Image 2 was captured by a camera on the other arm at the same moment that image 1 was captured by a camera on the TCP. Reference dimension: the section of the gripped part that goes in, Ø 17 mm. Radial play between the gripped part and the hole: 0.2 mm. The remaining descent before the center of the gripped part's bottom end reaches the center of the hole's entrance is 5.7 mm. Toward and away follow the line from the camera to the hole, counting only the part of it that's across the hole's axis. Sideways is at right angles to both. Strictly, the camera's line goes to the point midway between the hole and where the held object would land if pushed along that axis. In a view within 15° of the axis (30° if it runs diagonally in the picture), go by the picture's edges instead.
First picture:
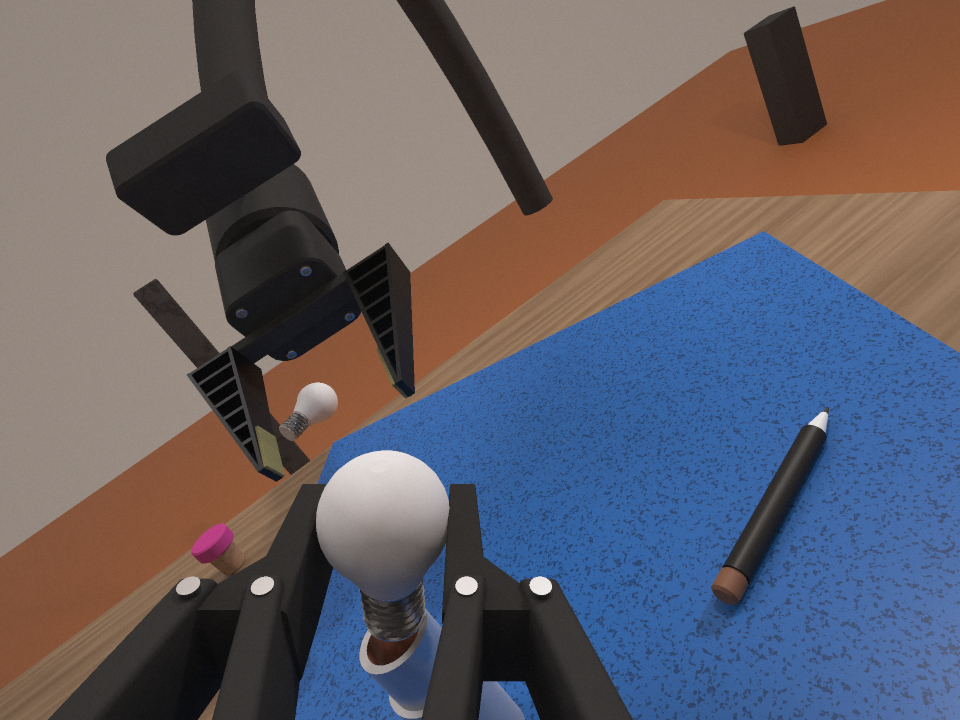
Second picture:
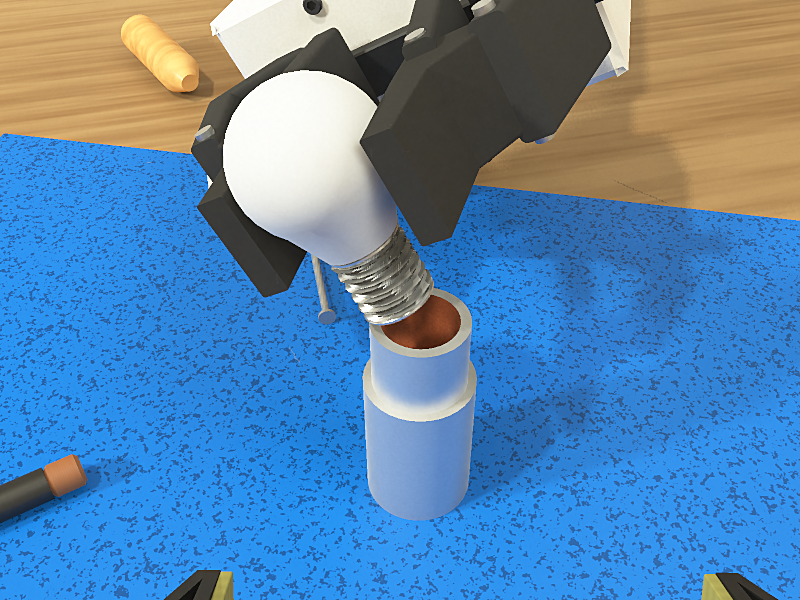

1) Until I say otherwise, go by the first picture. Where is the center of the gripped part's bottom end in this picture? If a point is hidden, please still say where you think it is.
(395, 616)
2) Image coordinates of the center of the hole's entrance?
(393, 635)
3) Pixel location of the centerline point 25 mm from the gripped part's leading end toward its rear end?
(388, 551)
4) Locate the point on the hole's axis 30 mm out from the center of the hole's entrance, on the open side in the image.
(330, 566)
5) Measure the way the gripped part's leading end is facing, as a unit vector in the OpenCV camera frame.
[0.00, 0.87, 0.49]
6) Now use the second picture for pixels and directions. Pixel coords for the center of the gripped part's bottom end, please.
(400, 300)
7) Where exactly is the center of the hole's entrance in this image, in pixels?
(420, 320)
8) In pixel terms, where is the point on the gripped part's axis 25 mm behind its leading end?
(340, 206)
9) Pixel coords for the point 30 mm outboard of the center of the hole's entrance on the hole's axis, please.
(422, 207)
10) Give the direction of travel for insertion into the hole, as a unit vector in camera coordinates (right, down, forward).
[0.00, 0.74, 0.67]
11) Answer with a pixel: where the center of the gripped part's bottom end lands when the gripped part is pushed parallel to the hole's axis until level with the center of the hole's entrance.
(400, 319)
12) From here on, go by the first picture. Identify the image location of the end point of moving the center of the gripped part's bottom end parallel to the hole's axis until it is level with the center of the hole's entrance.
(406, 628)
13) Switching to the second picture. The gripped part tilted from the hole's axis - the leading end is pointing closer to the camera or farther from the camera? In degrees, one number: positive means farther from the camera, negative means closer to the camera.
-9
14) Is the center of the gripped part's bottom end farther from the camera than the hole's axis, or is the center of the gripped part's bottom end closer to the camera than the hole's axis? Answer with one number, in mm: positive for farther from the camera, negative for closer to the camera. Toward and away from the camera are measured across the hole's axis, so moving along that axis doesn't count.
0.2
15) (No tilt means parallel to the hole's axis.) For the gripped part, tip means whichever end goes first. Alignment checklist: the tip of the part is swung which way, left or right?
right
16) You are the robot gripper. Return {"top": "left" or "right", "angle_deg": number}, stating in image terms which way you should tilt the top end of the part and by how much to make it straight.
{"top": "right", "angle_deg": 28}
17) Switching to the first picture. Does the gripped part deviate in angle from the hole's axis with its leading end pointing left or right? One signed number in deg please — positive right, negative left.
-21
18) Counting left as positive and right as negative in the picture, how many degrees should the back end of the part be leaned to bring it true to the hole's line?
21°
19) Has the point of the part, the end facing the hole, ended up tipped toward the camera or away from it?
Away from it
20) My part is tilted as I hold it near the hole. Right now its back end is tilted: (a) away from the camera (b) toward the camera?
b
